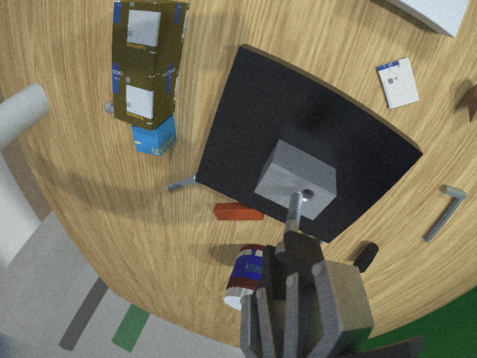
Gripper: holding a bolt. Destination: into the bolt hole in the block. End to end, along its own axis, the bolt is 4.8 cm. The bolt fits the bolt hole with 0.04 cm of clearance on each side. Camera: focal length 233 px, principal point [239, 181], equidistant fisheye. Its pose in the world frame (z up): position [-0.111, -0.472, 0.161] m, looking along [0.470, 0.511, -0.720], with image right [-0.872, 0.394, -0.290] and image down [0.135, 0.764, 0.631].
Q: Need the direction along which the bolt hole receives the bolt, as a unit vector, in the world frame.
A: [0.00, 0.00, -1.00]
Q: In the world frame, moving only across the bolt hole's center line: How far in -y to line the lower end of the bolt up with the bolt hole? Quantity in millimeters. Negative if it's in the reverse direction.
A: -5
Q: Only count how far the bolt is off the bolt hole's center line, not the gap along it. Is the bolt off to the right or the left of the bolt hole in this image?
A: The left
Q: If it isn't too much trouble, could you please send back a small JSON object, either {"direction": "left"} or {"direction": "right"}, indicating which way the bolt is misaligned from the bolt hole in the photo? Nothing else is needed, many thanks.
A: {"direction": "left"}
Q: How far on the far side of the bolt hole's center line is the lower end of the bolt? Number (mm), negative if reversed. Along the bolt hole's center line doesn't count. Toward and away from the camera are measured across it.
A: -3
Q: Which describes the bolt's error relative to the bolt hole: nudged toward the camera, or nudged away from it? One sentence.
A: It's nudged toward the camera.
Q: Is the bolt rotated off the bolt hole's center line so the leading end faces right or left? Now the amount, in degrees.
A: 0 degrees
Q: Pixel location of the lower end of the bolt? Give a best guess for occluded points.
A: [297, 195]
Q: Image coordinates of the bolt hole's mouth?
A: [306, 195]
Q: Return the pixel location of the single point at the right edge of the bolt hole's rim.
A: [313, 196]
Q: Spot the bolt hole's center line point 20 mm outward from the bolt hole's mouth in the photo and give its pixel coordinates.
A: [304, 217]
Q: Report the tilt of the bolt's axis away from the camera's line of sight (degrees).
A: 42 degrees
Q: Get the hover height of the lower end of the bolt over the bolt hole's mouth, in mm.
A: 5 mm
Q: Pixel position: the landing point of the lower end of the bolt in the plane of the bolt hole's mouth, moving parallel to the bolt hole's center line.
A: [298, 190]
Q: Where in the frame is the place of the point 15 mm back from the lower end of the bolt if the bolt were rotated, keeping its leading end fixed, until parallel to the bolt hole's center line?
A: [294, 212]
